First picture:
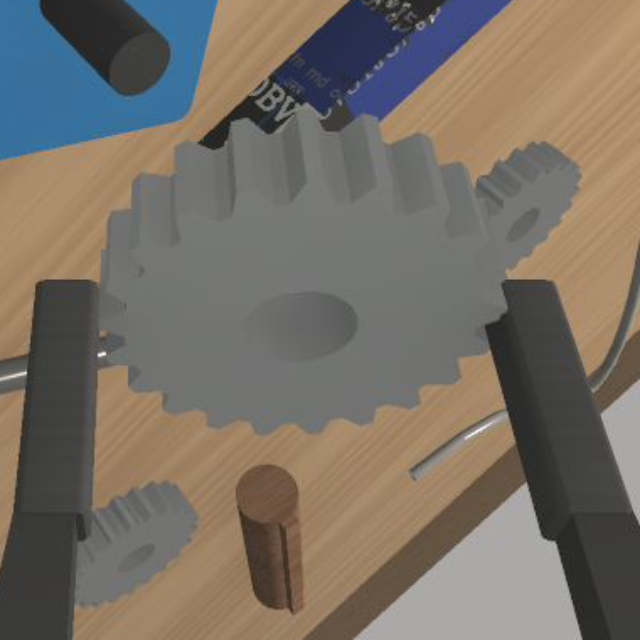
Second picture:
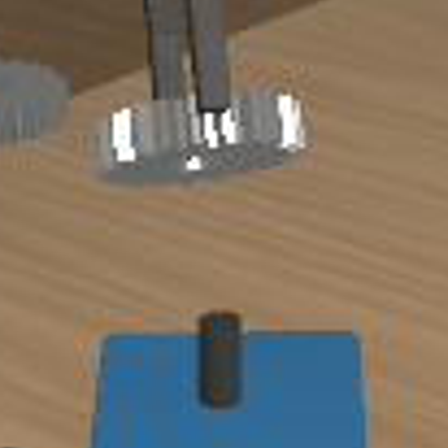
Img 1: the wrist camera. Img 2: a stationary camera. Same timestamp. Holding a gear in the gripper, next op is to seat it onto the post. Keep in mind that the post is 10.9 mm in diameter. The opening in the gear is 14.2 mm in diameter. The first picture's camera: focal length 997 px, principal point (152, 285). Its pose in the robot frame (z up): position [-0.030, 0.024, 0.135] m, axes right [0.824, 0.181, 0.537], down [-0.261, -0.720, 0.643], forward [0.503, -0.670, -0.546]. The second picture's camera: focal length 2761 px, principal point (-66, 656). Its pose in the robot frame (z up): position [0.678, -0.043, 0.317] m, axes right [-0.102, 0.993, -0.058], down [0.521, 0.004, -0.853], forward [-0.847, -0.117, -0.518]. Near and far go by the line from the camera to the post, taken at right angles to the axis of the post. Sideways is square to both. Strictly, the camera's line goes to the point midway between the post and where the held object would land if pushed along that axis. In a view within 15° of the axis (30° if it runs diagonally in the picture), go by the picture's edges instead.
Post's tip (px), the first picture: (140, 65)
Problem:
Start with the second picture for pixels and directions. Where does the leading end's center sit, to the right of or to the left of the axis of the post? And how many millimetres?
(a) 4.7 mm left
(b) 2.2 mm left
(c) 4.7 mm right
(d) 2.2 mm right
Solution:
a
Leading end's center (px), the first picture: (291, 258)
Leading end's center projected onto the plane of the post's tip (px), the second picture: (201, 318)
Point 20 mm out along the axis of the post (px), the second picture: (219, 244)
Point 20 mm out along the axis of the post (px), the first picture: (216, 140)
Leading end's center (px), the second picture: (199, 164)
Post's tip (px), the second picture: (220, 319)
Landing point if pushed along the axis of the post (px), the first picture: (129, 92)
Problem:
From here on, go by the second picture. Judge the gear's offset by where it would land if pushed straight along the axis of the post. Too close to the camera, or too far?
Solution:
Too far.
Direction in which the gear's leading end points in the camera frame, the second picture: [0.11, 0.99, -0.02]
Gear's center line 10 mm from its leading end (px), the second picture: (195, 122)
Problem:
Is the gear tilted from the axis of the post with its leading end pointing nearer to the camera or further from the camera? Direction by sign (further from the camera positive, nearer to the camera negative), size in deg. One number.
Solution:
-32
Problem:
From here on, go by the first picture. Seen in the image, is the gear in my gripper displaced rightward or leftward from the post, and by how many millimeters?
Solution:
Leftward, 4.0 mm
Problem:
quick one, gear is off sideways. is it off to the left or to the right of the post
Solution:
to the left
